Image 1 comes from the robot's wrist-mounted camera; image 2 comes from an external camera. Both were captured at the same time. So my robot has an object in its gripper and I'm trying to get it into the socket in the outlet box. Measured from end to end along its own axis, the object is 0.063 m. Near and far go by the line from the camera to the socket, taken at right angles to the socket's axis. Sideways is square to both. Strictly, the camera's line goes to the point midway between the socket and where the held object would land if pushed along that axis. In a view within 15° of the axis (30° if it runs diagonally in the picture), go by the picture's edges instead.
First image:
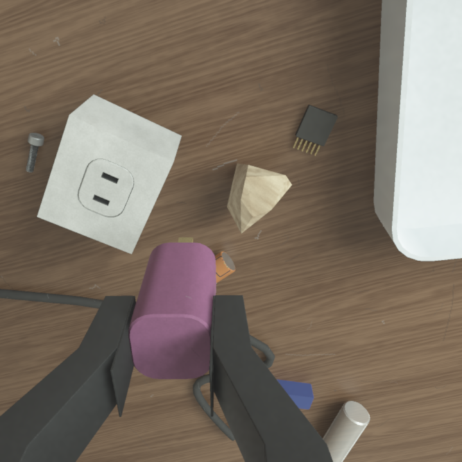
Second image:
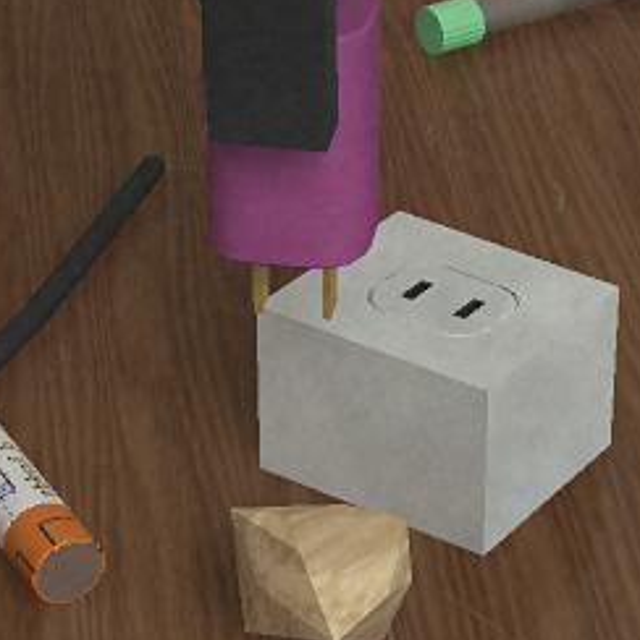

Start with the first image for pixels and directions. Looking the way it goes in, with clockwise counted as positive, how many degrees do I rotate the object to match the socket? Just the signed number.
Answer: +27
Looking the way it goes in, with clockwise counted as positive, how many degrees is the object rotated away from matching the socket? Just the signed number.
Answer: -27
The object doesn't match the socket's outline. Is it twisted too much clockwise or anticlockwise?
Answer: anticlockwise
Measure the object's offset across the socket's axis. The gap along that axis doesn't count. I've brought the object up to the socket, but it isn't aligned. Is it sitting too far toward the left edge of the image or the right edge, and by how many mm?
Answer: The right edge, 44 mm
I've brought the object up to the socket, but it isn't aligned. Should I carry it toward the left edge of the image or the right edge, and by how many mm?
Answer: The left edge, 44 mm
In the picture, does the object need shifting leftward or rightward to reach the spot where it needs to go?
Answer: It needs shifting leftward.
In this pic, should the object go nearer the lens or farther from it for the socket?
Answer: Nearer
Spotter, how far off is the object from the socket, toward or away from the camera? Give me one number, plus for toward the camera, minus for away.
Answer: -6 mm
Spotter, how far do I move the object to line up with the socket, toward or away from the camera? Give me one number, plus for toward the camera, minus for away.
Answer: +6 mm
